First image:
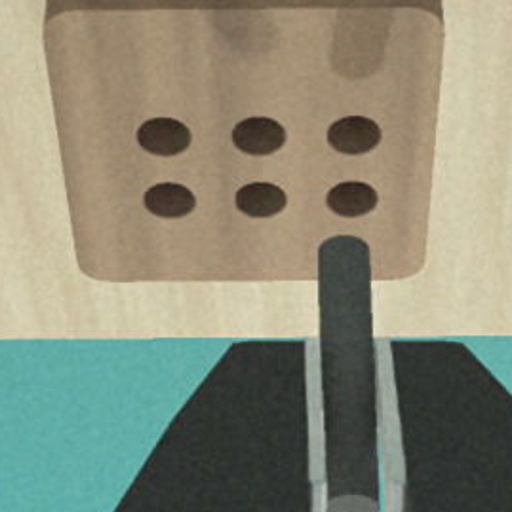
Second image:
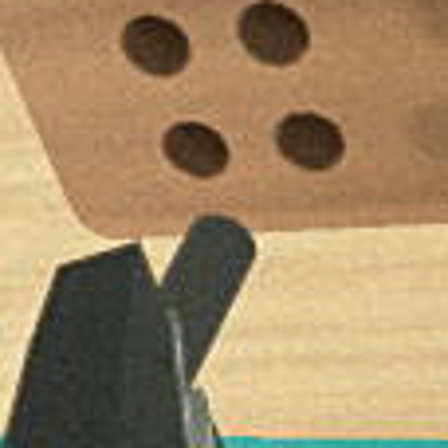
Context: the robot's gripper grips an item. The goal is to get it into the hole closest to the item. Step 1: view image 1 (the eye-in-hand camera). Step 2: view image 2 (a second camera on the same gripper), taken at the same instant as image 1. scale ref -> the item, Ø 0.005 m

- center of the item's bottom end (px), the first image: [343, 252]
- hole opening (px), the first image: [354, 135]
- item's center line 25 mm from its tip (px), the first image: [349, 469]
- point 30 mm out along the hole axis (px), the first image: [362, 379]
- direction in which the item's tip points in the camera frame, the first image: [0.00, -0.82, 0.58]
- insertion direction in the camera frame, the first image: [0.00, -0.82, 0.58]
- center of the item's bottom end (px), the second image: [222, 243]
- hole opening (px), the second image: [310, 142]
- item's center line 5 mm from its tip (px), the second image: [198, 289]
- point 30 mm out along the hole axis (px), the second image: [171, 423]
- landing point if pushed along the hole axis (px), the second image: [280, 130]
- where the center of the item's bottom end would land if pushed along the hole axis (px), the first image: [340, 149]

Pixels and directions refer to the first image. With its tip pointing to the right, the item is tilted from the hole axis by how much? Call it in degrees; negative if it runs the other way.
0

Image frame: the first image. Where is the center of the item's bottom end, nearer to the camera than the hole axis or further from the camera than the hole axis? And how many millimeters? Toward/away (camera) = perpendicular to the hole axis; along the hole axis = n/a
further, 1.9 mm
